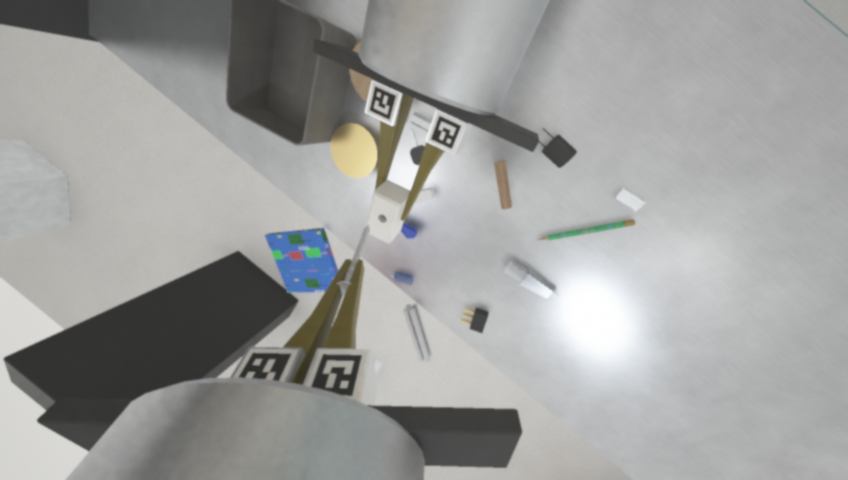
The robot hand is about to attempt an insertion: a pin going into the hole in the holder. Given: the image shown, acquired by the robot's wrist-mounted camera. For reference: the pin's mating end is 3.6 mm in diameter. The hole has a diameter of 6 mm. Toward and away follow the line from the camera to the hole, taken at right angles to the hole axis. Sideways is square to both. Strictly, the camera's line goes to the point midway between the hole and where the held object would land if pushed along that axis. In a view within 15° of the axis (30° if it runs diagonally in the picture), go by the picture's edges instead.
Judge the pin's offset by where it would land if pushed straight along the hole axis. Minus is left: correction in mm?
3.1 mm
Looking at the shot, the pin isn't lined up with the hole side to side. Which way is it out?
Left
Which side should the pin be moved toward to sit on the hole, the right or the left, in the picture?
right
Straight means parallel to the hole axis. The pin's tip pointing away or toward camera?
away
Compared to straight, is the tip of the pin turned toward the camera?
No
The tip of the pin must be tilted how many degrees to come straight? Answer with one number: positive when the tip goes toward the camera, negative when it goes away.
+14°
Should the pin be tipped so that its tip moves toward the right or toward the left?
Its tip should move toward the right.
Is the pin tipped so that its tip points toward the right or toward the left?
Its tip points toward the left.
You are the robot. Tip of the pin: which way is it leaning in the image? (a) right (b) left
b
